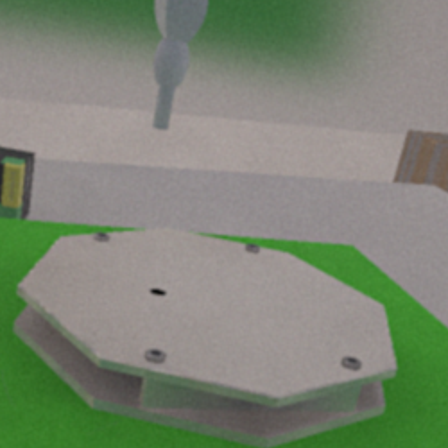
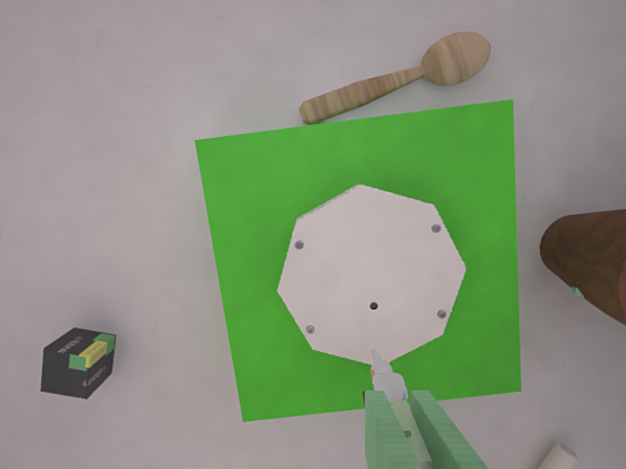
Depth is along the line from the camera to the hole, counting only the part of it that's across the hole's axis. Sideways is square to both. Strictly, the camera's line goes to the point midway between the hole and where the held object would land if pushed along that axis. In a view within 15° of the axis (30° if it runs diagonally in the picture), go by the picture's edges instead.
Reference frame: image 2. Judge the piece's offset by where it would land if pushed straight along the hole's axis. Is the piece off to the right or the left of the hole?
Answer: It's off to the left.

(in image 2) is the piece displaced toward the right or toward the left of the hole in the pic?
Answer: toward the left

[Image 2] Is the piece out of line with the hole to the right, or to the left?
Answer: left

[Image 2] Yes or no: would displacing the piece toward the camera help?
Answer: Yes

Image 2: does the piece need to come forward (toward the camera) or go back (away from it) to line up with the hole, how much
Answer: forward, 2.3 mm
